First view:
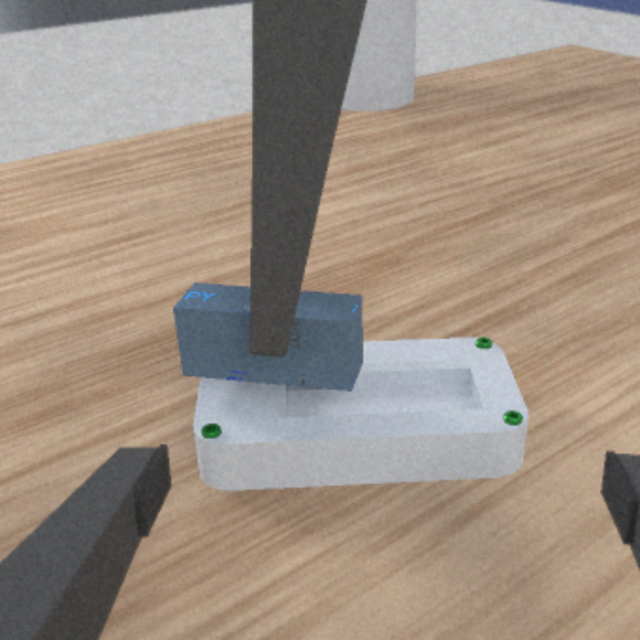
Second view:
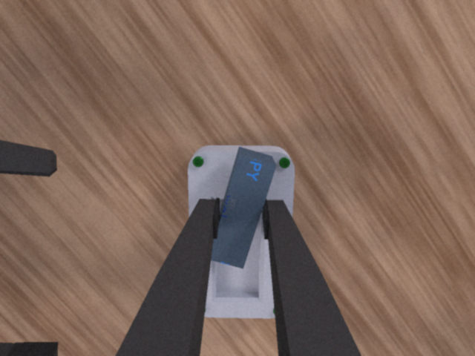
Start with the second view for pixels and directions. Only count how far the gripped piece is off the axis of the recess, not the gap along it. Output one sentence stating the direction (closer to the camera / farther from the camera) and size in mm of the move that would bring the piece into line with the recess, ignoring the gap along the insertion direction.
Move it 32 mm farther from the camera.
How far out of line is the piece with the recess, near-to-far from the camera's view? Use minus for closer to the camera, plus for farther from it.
-32 mm
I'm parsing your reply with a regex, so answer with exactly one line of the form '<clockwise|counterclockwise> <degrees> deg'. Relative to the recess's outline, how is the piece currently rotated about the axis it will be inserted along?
clockwise 16 deg
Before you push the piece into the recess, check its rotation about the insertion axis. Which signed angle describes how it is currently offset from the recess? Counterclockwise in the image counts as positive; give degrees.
-16°
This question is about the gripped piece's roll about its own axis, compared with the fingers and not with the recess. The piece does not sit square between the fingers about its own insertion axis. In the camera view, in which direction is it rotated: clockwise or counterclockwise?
Clockwise
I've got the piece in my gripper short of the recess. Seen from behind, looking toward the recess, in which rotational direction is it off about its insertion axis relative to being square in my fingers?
Clockwise
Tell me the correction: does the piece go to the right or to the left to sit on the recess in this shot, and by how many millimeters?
To the left, 1 millimeter
